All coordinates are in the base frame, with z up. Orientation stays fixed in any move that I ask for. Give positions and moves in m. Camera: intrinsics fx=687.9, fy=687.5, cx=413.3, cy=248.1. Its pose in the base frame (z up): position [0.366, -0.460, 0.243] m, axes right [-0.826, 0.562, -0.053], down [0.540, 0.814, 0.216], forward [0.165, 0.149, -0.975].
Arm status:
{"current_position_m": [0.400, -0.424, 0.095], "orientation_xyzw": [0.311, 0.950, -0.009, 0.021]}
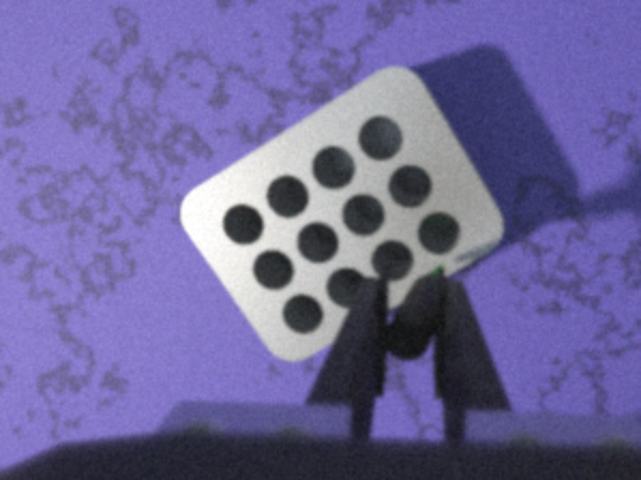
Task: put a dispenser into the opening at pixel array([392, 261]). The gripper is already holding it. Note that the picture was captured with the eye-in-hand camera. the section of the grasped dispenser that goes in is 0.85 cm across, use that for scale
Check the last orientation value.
[0.311, 0.950, -0.009, 0.021]
